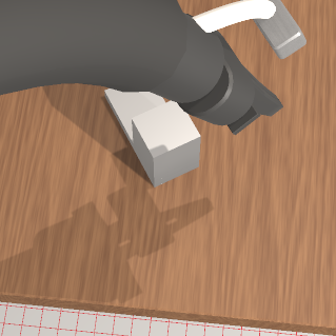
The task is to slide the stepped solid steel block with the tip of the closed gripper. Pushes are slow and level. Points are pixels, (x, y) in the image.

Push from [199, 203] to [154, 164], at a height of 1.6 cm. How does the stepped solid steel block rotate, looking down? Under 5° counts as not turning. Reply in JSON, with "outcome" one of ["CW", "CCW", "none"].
{"outcome": "CW"}
